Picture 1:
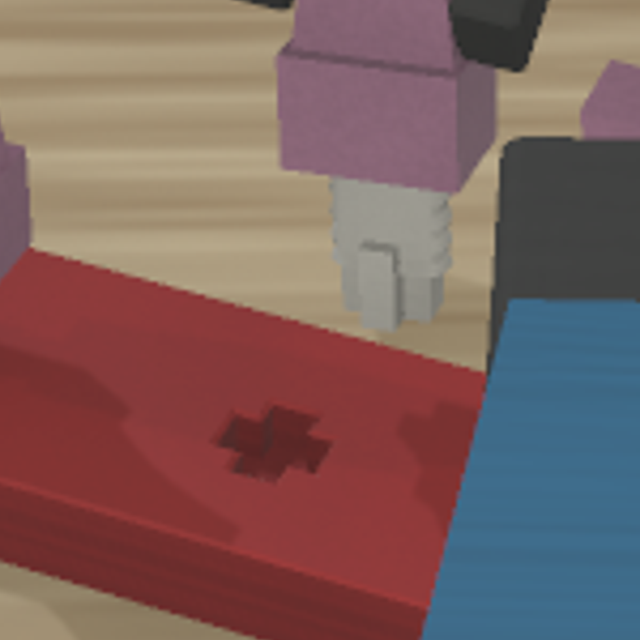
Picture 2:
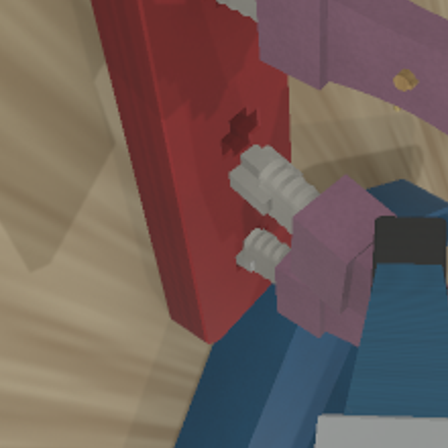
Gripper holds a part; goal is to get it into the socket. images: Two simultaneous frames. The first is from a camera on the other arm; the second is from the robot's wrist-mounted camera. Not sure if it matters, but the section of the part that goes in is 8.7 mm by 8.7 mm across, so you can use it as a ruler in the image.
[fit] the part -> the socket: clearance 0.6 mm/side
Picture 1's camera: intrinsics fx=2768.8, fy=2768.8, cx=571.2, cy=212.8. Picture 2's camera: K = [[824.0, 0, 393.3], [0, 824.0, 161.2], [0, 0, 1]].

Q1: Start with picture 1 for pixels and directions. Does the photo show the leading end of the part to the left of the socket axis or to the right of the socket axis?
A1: Right
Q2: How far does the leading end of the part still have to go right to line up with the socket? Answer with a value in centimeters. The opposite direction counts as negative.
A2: -1.08
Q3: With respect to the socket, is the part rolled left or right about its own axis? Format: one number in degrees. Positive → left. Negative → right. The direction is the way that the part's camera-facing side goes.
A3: -3
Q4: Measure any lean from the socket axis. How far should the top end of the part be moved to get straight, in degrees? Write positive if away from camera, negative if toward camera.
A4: -10°
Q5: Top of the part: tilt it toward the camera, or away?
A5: Toward
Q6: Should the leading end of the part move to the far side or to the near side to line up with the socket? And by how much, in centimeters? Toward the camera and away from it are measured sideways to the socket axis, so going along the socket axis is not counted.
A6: Near side, 0.66 cm
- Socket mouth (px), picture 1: (274, 440)
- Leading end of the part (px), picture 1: (393, 308)
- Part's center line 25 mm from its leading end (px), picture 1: (387, 65)
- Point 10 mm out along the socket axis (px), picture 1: (274, 359)
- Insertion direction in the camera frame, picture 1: [-0.06, 0.79, 0.61]
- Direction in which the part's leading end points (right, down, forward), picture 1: [-0.01, 0.88, 0.47]
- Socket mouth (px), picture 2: (241, 133)
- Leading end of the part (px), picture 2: (248, 164)
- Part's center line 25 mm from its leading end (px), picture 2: (357, 258)
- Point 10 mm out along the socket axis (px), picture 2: (284, 157)
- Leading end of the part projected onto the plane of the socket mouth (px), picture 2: (199, 136)
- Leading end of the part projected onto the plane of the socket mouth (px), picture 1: (390, 394)
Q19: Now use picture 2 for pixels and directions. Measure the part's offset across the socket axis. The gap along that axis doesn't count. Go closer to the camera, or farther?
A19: Farther.
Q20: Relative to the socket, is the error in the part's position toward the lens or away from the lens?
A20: Toward the lens
